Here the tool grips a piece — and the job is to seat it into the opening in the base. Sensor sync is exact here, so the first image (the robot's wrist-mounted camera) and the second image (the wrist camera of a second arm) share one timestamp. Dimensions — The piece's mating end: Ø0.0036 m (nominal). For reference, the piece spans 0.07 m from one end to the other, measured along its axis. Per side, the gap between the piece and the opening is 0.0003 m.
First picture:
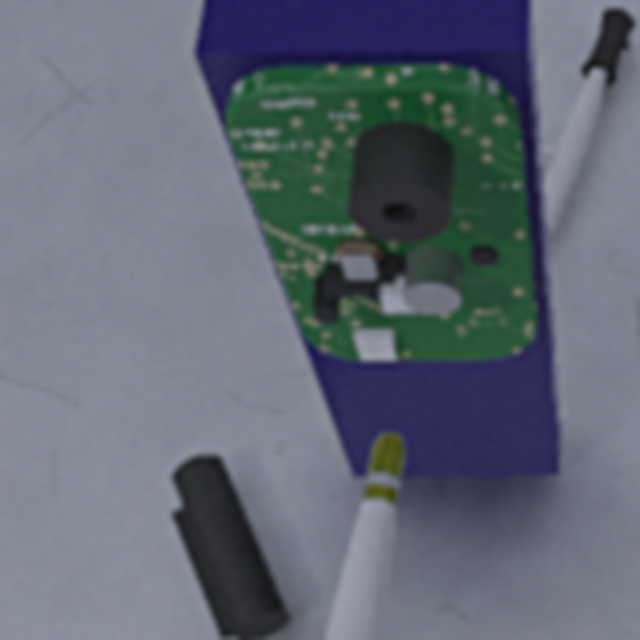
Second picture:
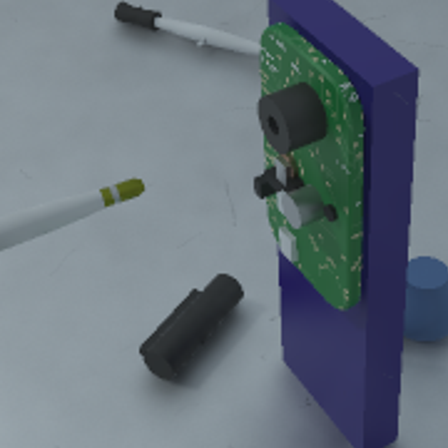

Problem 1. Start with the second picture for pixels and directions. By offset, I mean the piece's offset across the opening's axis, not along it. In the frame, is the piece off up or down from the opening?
down

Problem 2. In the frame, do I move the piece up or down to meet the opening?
up

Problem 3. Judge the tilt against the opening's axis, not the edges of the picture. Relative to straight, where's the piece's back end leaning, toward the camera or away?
It's leaning away from the camera.

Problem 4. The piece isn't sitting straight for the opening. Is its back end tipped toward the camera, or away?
Away

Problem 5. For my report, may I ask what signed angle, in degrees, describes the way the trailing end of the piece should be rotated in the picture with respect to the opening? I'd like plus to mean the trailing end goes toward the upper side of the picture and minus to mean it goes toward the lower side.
-2°

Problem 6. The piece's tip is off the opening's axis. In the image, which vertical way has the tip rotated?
Down
